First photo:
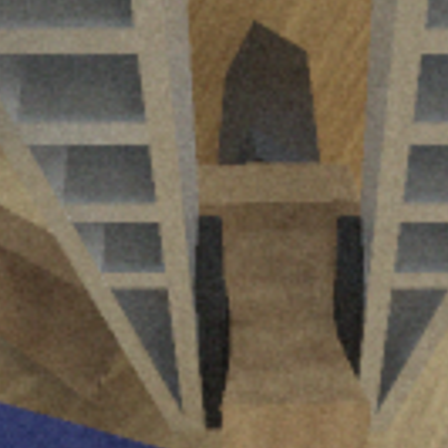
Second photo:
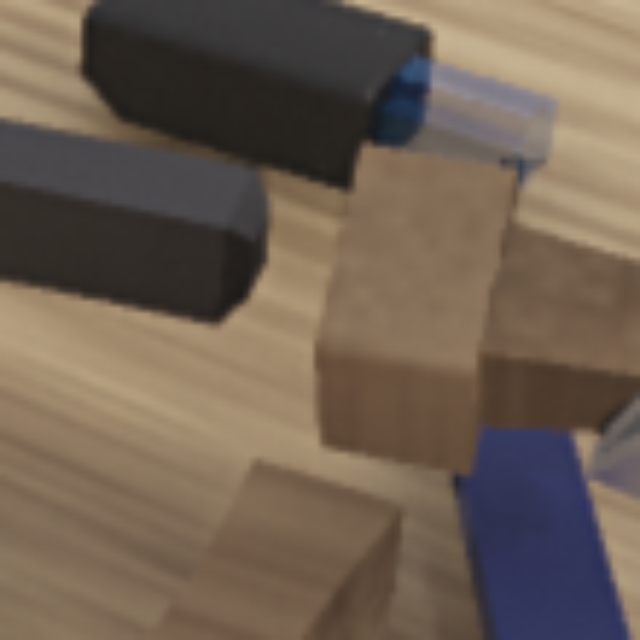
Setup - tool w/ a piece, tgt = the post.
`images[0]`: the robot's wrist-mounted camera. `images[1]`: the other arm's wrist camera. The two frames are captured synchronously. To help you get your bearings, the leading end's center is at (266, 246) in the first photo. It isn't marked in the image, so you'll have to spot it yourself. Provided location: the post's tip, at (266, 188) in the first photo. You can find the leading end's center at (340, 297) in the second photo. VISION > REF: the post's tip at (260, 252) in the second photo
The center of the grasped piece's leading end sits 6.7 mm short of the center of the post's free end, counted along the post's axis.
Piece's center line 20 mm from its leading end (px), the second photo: (578, 340)
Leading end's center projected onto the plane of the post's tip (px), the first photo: (266, 227)
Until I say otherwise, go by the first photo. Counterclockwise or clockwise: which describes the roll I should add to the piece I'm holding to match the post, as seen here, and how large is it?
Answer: Clockwise, 29°.
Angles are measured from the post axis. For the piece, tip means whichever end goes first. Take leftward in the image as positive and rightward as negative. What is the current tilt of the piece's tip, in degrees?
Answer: 3°
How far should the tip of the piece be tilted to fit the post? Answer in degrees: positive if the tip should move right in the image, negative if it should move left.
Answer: +3°
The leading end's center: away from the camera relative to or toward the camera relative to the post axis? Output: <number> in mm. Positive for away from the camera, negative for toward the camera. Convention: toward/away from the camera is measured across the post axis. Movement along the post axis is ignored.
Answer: 4.8
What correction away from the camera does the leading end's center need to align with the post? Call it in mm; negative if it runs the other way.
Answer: -4.8
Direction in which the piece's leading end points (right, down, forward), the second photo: [-0.97, -0.17, 0.16]
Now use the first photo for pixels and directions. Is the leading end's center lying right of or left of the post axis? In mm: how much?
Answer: Left, 0.1 mm
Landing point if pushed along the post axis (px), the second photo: (263, 281)
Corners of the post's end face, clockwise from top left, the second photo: (271, 206), (266, 263), (249, 298), (253, 241)
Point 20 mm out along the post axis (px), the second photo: (497, 301)
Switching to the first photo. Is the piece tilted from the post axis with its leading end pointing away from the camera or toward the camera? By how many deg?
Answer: Toward, 1°
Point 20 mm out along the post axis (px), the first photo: (267, 247)
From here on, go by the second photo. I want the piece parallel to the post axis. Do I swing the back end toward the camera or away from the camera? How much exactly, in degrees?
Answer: Toward, 2°
